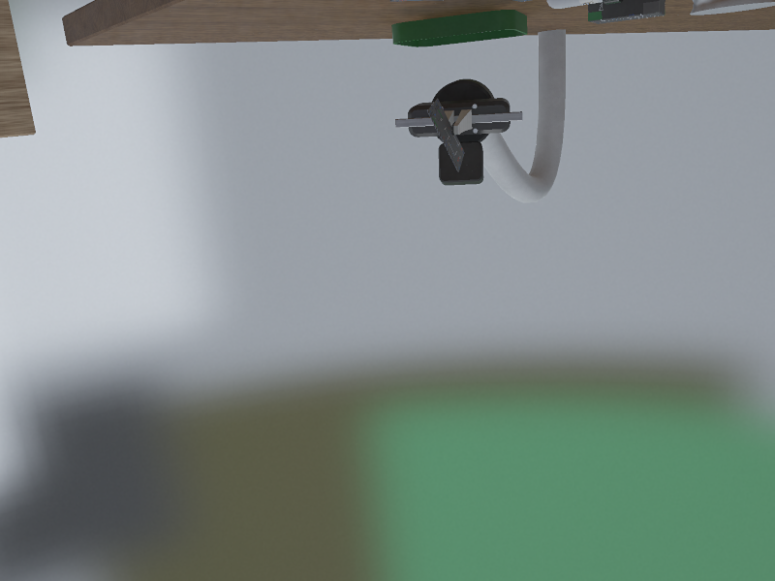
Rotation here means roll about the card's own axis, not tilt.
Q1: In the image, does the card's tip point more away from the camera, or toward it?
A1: Toward

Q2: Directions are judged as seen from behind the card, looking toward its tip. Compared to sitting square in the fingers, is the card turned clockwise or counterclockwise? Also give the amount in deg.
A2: Clockwise, 24°

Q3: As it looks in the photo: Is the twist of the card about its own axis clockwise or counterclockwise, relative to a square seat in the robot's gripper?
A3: Counterclockwise
